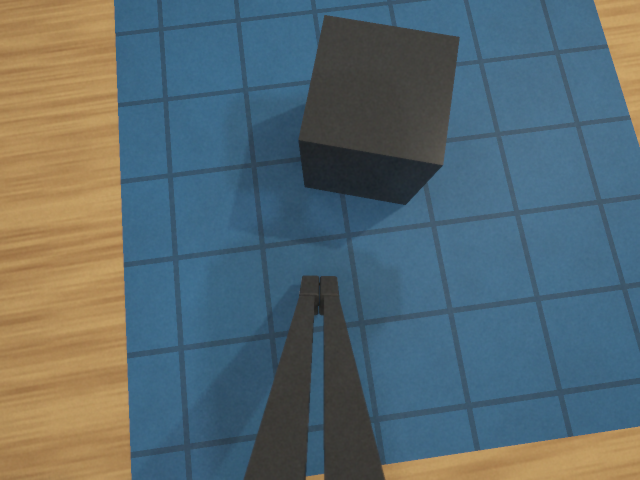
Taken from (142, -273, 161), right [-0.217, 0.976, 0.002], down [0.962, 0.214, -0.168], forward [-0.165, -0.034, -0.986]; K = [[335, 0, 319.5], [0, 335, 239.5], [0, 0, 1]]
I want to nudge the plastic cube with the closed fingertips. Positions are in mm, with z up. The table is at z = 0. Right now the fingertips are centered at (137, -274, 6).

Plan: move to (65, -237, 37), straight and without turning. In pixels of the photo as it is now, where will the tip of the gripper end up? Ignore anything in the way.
(446, 126)

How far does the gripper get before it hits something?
About 52 mm

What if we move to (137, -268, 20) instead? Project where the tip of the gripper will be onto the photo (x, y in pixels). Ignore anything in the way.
(333, 287)
